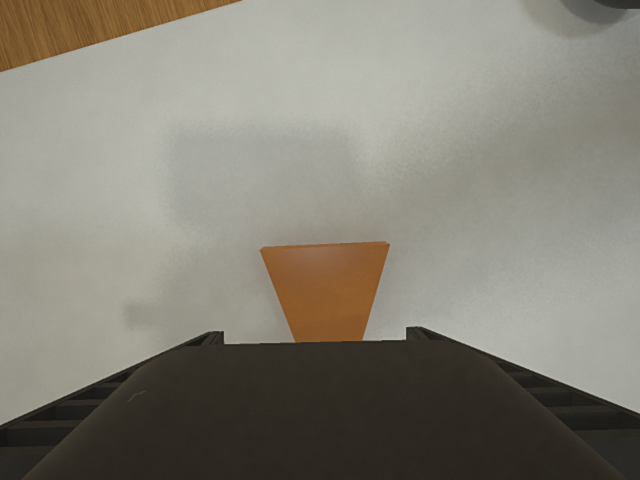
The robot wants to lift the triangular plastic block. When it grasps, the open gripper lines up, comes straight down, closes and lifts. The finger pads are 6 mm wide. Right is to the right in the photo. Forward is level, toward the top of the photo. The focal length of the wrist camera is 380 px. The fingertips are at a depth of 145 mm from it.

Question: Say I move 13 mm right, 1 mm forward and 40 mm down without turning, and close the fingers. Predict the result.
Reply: It's held firmly, and lifts cleanly.

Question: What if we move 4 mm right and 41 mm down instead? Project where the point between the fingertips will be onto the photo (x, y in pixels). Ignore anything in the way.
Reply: (323, 306)

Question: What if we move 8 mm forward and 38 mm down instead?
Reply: (314, 291)
